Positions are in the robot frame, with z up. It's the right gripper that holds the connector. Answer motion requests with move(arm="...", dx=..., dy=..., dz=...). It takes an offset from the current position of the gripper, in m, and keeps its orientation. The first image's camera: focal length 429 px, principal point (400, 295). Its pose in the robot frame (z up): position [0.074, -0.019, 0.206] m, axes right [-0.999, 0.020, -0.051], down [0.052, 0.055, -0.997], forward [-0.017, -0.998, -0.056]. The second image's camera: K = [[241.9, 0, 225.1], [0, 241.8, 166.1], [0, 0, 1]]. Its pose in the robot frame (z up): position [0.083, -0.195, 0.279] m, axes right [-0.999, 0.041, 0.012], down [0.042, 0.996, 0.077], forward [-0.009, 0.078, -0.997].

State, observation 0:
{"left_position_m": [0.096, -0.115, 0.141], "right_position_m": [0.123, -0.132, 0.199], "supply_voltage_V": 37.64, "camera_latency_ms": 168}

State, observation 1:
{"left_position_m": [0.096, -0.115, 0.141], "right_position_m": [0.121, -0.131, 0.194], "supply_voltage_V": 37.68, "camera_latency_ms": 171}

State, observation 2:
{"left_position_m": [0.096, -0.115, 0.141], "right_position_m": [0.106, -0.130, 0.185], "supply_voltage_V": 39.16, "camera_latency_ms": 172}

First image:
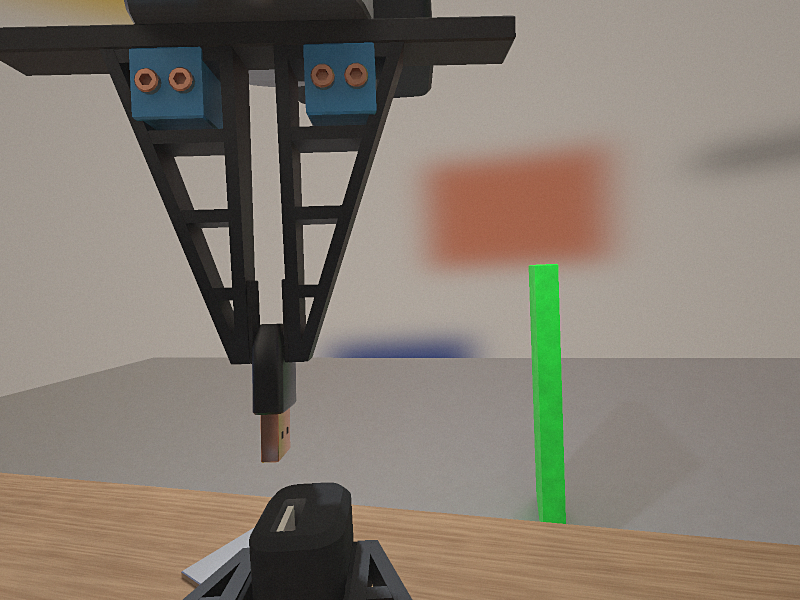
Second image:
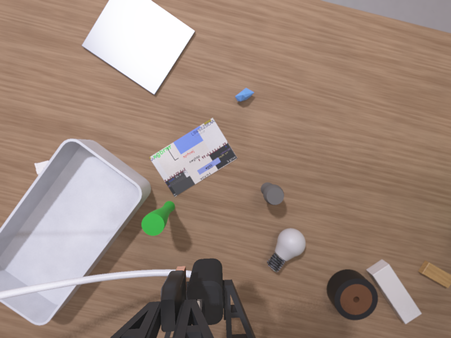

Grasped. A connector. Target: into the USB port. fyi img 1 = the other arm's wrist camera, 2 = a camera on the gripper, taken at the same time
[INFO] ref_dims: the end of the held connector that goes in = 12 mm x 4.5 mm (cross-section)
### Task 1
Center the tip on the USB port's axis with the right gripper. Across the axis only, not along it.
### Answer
move(arm="right", dx=-0.008, dy=0.021, dz=0.000)
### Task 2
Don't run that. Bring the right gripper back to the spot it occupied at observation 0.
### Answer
move(arm="right", dx=0.017, dy=-0.002, dz=0.014)
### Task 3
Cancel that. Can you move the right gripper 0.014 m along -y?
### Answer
move(arm="right", dx=0.000, dy=-0.014, dz=0.000)
